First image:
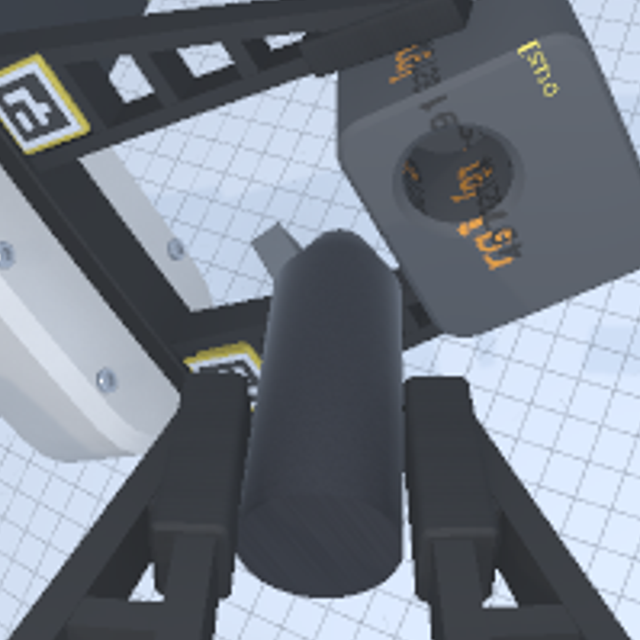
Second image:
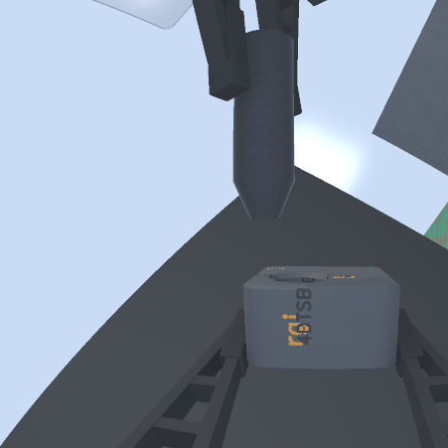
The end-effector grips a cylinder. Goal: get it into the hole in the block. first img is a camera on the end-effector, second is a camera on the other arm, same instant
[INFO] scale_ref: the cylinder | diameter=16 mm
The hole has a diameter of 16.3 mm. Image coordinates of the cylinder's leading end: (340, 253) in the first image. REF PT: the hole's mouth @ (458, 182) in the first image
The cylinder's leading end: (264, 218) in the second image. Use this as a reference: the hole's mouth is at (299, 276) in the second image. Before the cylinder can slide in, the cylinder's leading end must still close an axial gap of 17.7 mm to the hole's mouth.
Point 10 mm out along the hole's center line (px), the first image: (465, 220)
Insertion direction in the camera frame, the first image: [0.00, -0.48, 0.88]
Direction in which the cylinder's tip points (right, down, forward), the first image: [0.04, -0.48, 0.88]
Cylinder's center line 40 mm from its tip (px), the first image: (324, 478)
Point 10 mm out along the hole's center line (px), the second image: (299, 244)
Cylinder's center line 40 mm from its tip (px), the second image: (264, 72)

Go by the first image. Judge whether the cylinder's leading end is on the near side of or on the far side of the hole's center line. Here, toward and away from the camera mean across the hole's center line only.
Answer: Near side

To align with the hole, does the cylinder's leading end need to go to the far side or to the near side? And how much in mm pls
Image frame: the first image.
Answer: Far side, 2 mm

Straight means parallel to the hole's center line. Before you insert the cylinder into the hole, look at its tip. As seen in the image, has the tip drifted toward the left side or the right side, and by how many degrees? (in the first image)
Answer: The right side, 2 degrees

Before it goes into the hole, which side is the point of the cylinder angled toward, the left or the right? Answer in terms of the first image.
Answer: It's angled toward the right.
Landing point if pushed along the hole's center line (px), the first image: (340, 182)
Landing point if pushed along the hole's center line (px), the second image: (265, 286)
